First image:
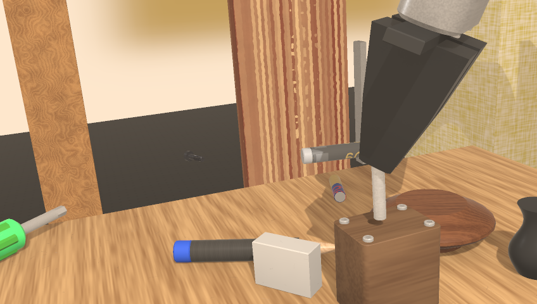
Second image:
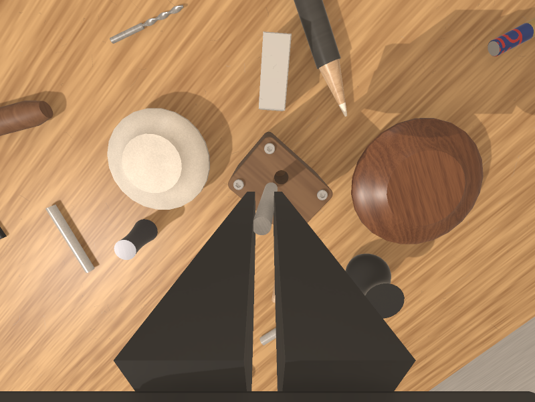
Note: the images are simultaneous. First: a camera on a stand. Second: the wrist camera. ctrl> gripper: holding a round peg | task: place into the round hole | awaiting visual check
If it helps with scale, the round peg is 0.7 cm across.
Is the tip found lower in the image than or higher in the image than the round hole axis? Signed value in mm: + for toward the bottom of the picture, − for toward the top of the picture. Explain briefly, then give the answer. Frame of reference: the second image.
Tip at (271, 188), round hole at (281, 177)
Gap along the axis ≈ 5.7 mm
Pushed straight in, it lands at (271, 186)
Its miss has a component of 9.0 px toward the bottom of the picture
Scale that way ≈ 1.75 px/mm
Offset = 9.0 / 1.75 = 5.1 mm
Answer: 5.1
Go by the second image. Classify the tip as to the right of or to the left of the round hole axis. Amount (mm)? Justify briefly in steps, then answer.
Tip at (271, 188), round hole at (281, 177)
Gap along the axis ≈ 5.7 mm
Pushed straight in, it lands at (271, 186)
Its miss has a component of 10.2 px to the left
Scale that way ≈ 1.79 px/mm
Offset = 10.2 / 1.79 = 5.7 mm
Answer: 5.7 mm left
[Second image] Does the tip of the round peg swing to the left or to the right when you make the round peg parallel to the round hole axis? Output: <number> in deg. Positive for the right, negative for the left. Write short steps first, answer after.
Tip at (271, 188)
50 mm back along its center line: (263, 219)
If it were straight, that would be at (273, 220)
The difference has a component of 9.9 px to the left
At about 2.62 px/mm, that's 9.9 / 2.62 = 3.8 mm
Its tail end leans asin(3.8 / 50) = 4° that way, so its tip points to the right
Answer: -4
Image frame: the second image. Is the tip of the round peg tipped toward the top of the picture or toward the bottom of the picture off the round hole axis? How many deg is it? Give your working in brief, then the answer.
Tip at (271, 188)
50 mm back along its center line: (263, 219)
If it were straight, that would be at (273, 220)
The difference has a component of 0.7 px toward the top of the picture
At about 2.48 px/mm, that's 0.7 / 2.48 = 0.3 mm
Its tail end leans asin(0.3 / 50) = 0° that way
Answer: 0 degrees
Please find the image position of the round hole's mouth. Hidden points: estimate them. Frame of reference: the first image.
(374, 221)
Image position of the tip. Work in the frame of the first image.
(380, 217)
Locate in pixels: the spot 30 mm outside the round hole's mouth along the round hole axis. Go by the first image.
(373, 172)
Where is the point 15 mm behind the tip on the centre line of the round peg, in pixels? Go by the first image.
(379, 193)
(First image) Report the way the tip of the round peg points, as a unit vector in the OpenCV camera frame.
[0.11, 0.93, 0.35]
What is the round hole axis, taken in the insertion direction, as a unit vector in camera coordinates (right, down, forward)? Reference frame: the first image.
[0.07, 0.95, 0.29]
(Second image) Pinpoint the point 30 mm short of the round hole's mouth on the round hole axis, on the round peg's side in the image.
(284, 190)
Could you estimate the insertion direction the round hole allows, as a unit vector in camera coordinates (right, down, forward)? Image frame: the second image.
[0.01, -0.28, 0.96]
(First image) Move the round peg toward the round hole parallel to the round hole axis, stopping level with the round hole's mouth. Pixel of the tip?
(380, 226)
